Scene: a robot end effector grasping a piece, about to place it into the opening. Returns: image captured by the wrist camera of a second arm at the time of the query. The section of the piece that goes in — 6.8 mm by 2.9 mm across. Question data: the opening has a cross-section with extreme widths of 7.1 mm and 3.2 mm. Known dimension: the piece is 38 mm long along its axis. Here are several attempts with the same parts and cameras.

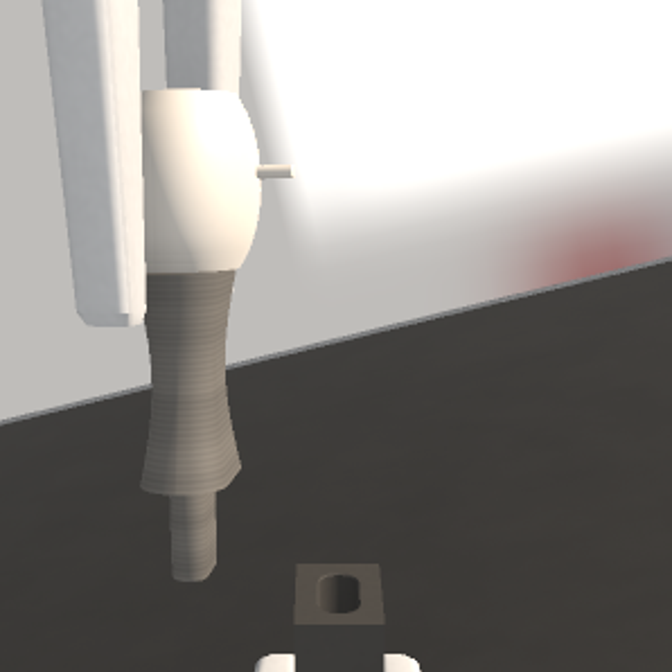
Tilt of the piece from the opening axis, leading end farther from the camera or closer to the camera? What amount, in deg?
9° closer
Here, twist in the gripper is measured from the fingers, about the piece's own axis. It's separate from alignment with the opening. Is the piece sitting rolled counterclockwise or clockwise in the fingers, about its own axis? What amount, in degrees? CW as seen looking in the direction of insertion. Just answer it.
11° counterclockwise
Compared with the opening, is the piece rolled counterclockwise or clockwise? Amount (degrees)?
6° clockwise
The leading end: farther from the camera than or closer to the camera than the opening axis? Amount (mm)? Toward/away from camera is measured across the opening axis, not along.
1.3 mm farther
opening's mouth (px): (338, 592)
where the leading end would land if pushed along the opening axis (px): (196, 588)

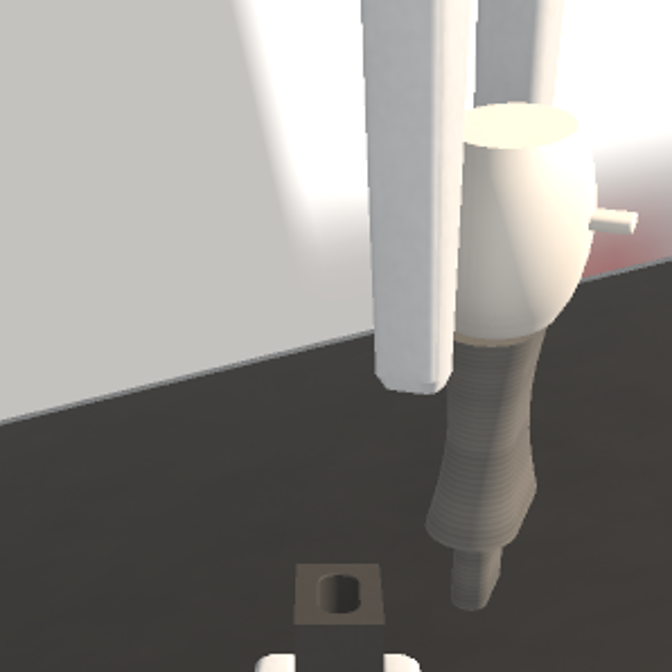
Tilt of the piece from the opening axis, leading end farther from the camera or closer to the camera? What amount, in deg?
9° farther
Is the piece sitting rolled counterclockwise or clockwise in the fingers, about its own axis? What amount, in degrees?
5° counterclockwise
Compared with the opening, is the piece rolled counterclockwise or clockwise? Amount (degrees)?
21° clockwise
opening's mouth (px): (338, 592)
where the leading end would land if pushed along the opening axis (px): (474, 594)

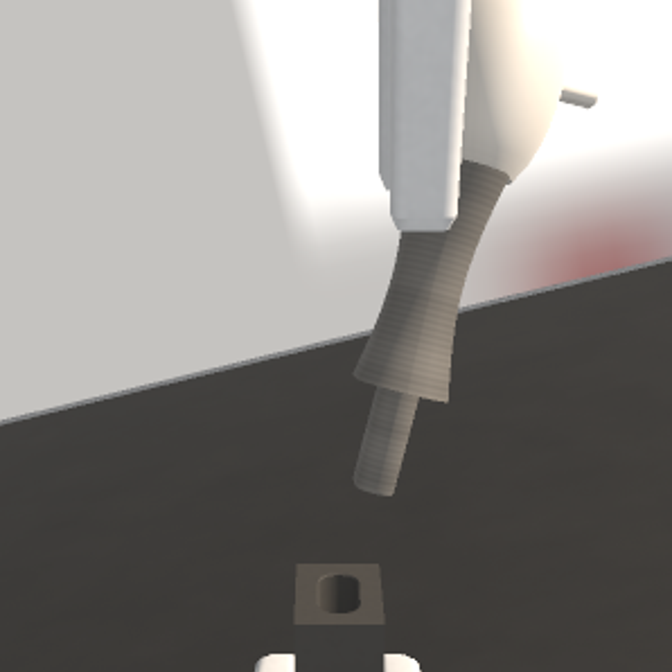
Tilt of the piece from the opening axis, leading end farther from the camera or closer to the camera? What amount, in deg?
15° closer
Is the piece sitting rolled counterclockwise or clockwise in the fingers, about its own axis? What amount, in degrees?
2° clockwise
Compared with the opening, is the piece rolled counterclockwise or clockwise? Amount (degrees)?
0°
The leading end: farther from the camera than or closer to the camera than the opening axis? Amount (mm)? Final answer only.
2.0 mm closer
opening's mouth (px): (338, 592)
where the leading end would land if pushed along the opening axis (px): (370, 604)

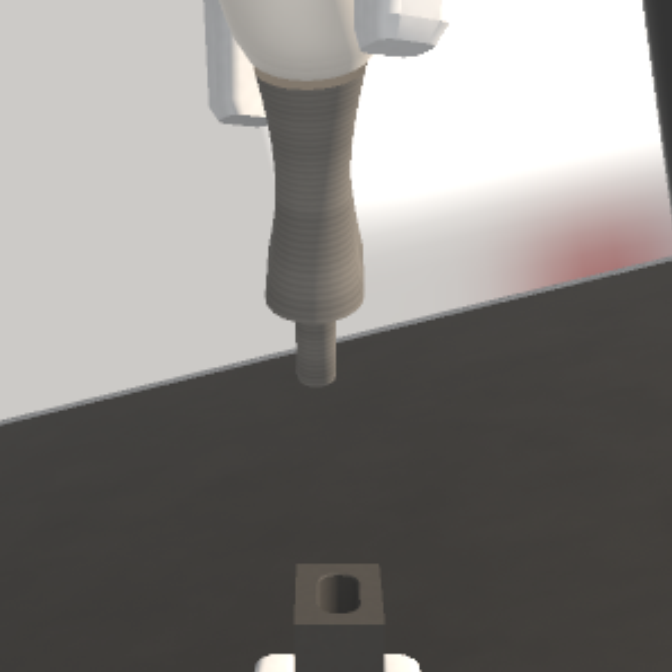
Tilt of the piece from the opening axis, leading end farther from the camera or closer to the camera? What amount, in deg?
20° farther
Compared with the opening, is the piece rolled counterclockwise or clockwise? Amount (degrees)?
1° clockwise
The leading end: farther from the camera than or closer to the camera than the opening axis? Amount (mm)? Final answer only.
0.2 mm closer
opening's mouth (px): (338, 592)
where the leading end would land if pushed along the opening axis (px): (317, 593)

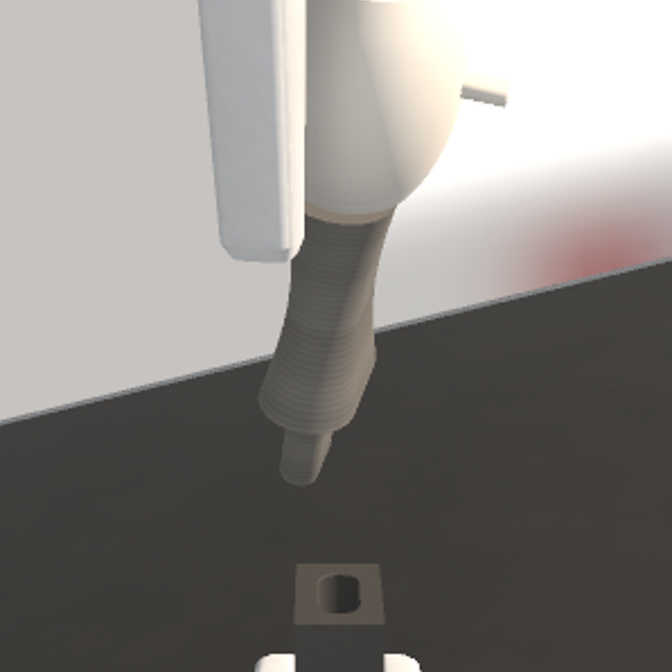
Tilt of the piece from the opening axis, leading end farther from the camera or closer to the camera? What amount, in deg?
21° farther
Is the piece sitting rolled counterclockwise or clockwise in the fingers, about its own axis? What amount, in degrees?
3° counterclockwise
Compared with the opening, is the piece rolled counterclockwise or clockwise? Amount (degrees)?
14° clockwise
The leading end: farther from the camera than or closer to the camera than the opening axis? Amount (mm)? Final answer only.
1.9 mm closer
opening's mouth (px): (338, 592)
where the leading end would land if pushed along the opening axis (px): (306, 603)

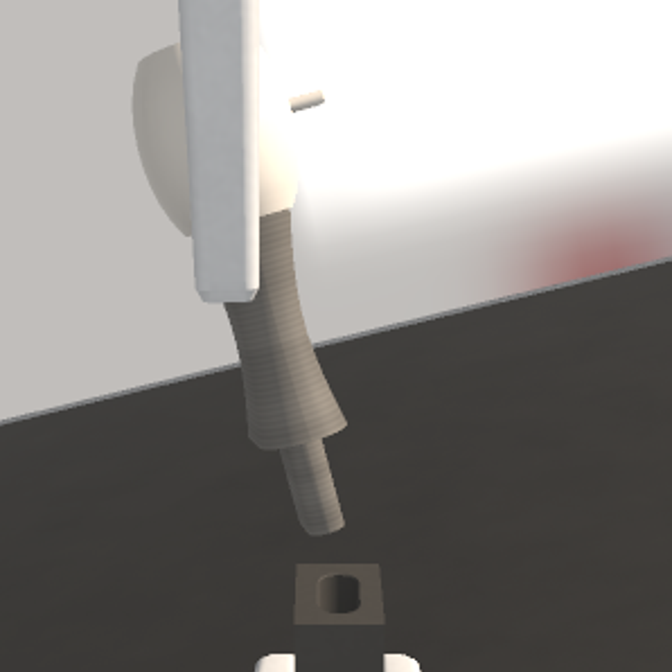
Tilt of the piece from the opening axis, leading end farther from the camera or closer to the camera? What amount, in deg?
9° closer
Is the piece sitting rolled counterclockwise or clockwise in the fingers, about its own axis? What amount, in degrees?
8° counterclockwise
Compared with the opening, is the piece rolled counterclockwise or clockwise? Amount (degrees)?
13° counterclockwise
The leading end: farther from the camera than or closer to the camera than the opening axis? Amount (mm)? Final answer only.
0.2 mm closer
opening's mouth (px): (338, 592)
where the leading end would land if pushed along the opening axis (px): (322, 593)

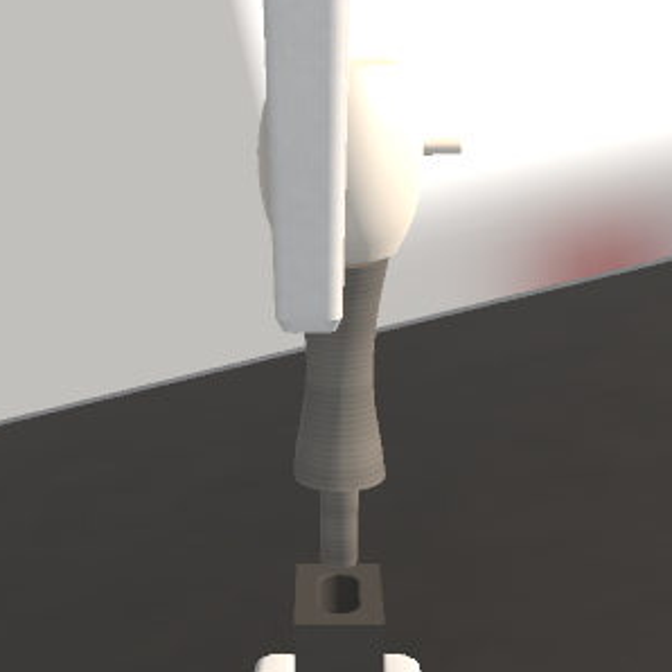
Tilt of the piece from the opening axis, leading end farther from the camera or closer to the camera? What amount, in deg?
0°
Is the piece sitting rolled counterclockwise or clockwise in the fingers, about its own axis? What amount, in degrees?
0°
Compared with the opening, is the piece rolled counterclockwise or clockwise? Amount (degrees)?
0°
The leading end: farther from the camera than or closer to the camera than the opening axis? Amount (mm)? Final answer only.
0.0 mm
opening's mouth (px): (338, 592)
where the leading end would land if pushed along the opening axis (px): (338, 592)

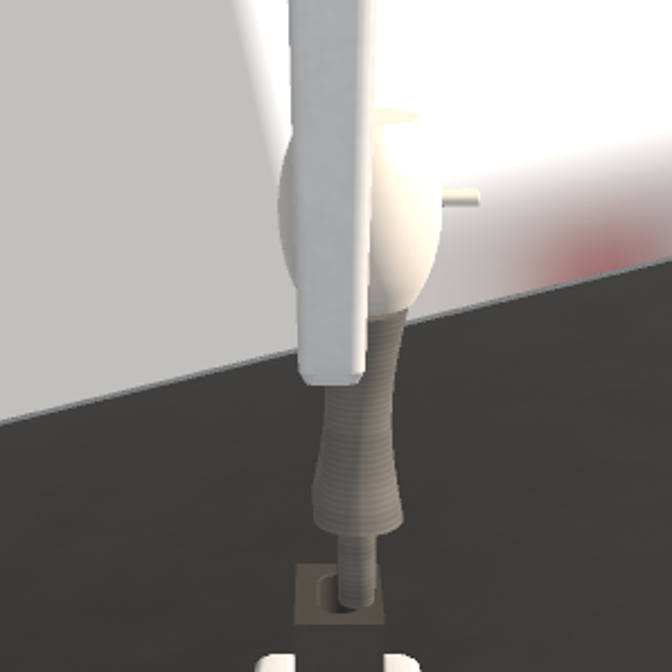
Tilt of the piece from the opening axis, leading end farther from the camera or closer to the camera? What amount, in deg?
1° farther
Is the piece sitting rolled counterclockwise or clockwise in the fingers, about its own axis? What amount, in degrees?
0°
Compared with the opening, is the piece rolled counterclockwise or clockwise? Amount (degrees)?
1° counterclockwise
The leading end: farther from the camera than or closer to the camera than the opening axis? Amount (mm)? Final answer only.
0.2 mm farther
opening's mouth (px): (338, 592)
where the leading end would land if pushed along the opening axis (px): (355, 592)
